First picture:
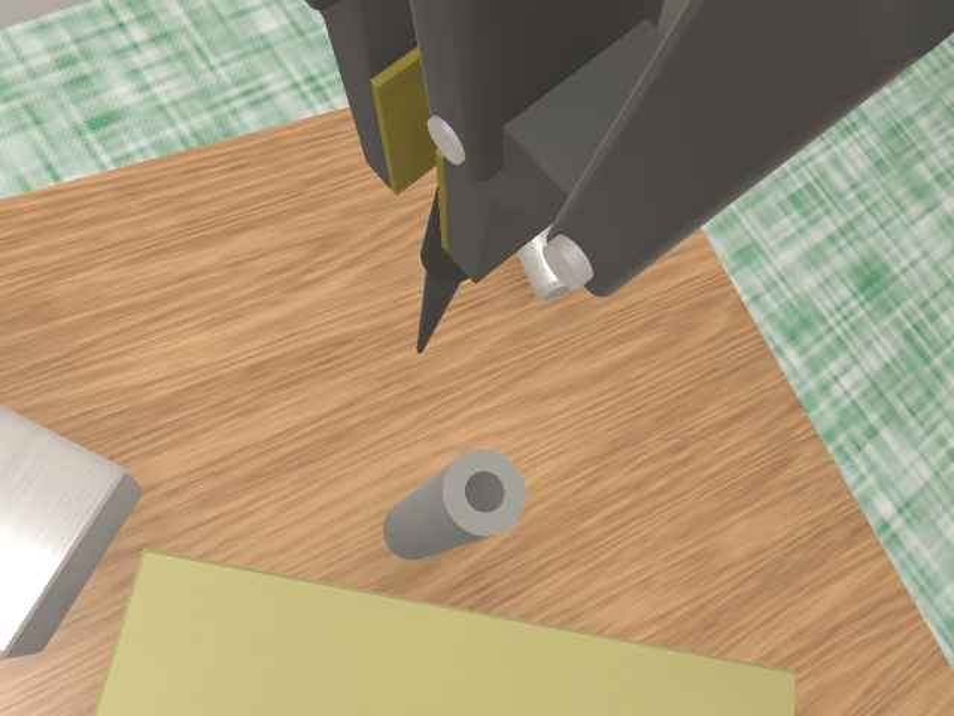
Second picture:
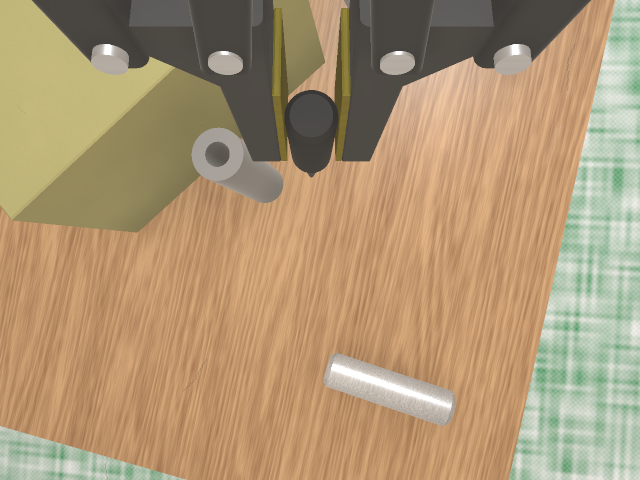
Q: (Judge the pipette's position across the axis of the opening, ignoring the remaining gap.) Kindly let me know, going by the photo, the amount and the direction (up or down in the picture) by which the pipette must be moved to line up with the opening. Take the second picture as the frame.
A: Up, 7 mm
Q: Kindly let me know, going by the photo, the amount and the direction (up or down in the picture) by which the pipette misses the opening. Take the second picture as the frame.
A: Down, 7 mm
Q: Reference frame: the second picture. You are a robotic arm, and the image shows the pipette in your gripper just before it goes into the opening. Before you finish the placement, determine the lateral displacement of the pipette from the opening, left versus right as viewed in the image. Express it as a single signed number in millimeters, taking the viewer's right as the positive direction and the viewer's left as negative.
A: +31 mm
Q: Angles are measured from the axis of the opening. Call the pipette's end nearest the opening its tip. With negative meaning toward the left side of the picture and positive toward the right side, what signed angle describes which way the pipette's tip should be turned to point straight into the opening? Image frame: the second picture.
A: +7°
